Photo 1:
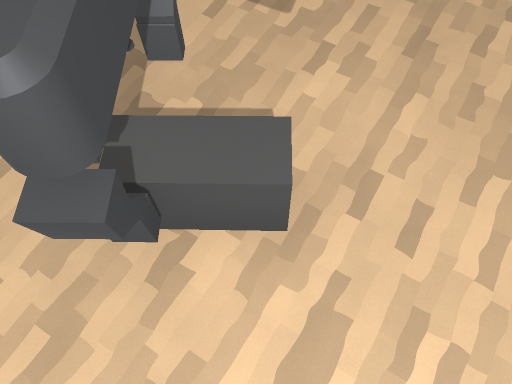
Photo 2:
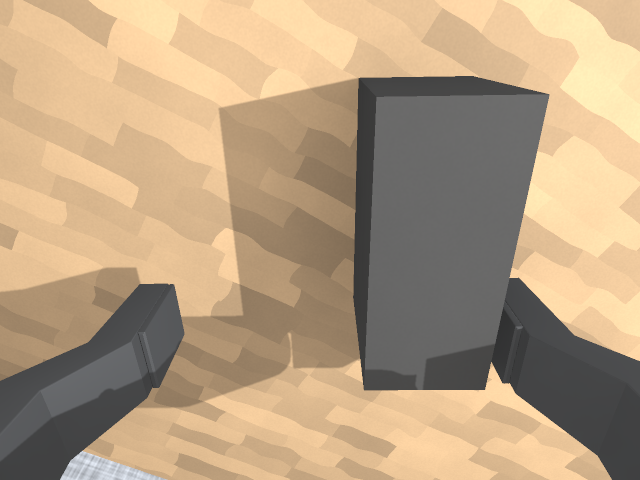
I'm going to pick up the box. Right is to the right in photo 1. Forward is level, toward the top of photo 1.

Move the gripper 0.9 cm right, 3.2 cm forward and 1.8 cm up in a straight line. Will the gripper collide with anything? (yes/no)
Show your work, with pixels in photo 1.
Path of the gripper's tip: (153, 131) to (170, 56)
Height above the table: 2.2 cm to 3.9 cm
After 0.6 cm, a finger hits the box at (151, 182).
Answer: yes
